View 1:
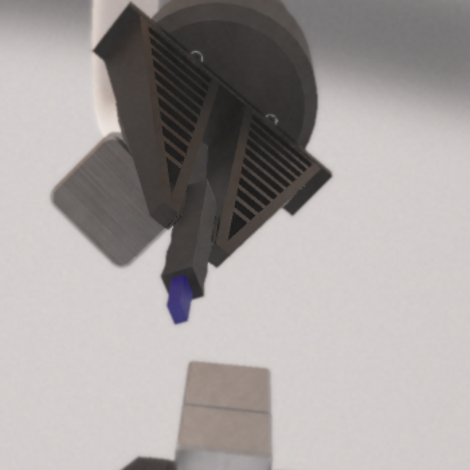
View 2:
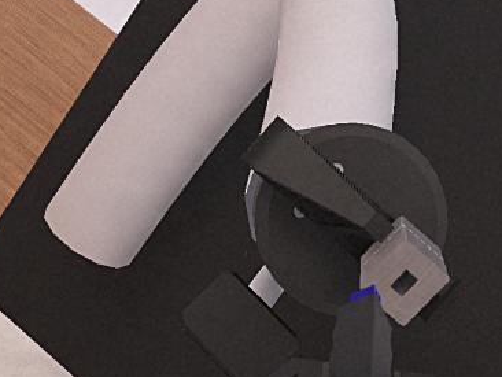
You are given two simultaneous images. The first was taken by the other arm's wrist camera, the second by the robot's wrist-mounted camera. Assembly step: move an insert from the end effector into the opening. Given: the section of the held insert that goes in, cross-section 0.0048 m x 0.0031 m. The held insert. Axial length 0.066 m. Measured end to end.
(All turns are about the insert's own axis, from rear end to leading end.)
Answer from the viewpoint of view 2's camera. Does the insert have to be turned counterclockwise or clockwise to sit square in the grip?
Clockwise

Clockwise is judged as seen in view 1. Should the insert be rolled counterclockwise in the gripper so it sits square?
Yes

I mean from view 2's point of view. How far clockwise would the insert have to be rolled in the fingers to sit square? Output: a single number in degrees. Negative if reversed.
30

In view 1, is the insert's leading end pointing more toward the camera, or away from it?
Toward
